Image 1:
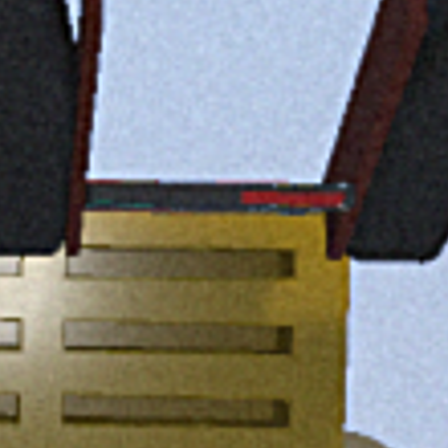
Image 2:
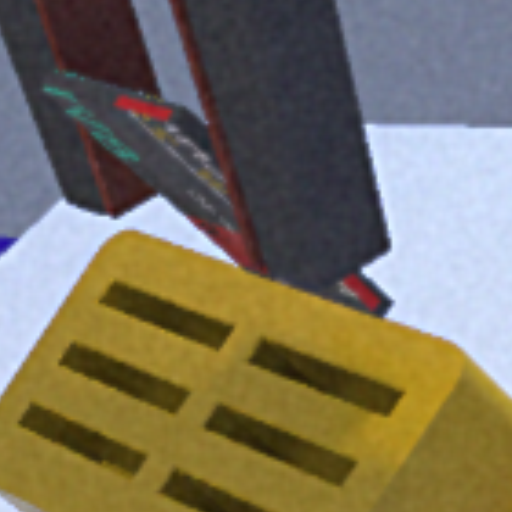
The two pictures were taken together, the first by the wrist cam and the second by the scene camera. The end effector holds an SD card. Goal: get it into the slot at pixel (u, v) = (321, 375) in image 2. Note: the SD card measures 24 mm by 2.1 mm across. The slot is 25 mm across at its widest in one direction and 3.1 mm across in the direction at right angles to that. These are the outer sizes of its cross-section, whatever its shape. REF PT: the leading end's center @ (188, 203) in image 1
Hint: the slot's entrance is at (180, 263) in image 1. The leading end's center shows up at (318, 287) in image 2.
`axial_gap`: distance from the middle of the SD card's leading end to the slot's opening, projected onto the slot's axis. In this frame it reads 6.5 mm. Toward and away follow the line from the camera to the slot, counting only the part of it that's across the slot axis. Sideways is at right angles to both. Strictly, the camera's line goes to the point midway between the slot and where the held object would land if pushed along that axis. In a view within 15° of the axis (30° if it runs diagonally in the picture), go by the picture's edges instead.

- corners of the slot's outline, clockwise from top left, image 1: (67, 247), (295, 251), (294, 279), (66, 275)
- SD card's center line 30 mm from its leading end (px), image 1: (220, 194)
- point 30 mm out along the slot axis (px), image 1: (211, 261)
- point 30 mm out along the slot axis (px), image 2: (132, 202)
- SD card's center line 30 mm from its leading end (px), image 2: (123, 108)
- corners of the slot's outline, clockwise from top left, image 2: (261, 336), (404, 390), (386, 417), (244, 360)
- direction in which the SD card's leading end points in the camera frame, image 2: [0.65, 0.40, 0.64]
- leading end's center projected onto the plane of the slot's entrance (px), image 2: (357, 323)
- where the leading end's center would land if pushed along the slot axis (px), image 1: (183, 205)
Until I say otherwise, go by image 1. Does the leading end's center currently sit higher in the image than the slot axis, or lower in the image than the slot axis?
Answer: higher
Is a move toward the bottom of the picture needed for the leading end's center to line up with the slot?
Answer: yes
